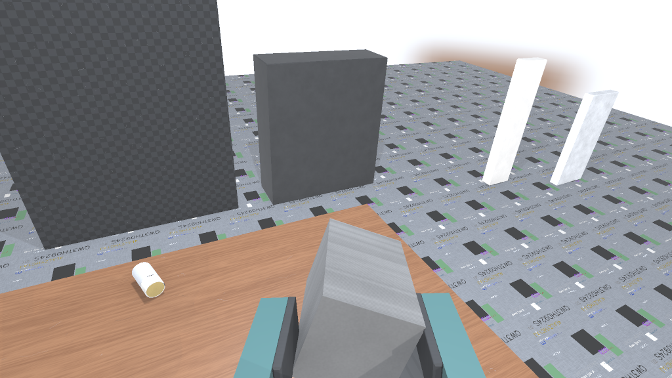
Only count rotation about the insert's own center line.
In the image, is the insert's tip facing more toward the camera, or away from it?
away
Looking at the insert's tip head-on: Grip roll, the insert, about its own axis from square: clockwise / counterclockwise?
counterclockwise
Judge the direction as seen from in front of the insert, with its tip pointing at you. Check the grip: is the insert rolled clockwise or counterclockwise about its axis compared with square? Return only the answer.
counterclockwise
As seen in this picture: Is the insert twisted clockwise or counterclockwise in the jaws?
clockwise
